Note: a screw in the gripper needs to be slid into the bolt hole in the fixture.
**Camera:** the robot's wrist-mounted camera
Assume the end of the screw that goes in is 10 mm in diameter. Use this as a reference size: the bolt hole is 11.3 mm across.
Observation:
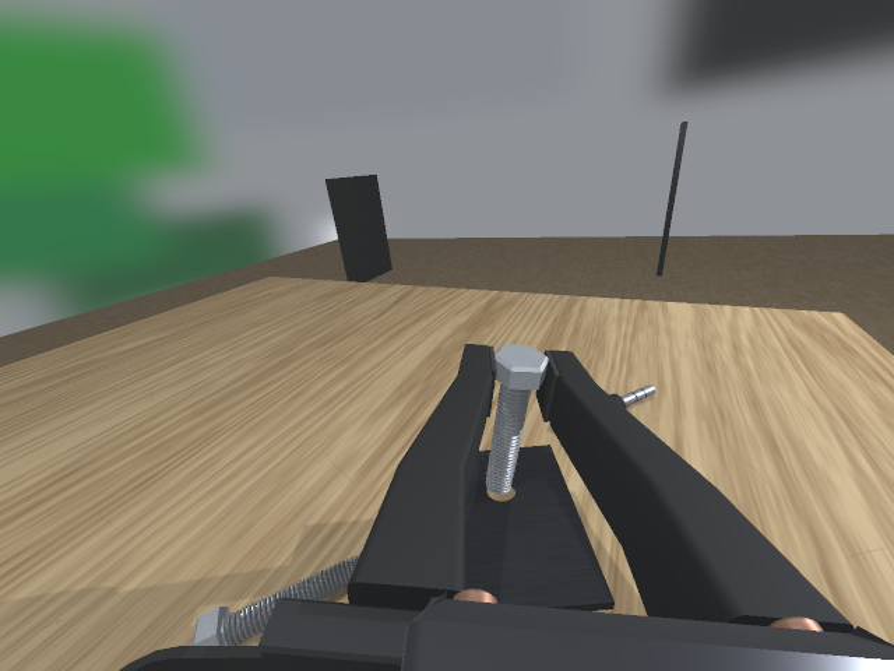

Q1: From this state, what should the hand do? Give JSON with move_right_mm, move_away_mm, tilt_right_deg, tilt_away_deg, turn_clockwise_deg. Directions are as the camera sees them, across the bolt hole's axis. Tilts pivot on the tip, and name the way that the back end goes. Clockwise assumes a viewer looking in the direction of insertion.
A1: {"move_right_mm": 0.9, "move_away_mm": -0.2, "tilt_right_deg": -9, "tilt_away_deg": 1, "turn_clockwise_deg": 0}
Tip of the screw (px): [498, 484]
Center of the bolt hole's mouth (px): [500, 488]
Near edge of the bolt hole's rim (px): [501, 501]
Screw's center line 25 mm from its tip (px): [507, 434]
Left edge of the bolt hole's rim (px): [486, 488]
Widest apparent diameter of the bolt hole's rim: 30 px
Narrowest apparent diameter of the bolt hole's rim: 24 px
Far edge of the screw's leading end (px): [497, 474]
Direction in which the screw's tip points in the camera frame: [-0.06, 0.89, 0.45]
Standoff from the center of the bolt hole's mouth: 2.0 mm
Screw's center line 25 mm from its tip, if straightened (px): [495, 432]
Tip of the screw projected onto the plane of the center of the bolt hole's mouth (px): [498, 488]
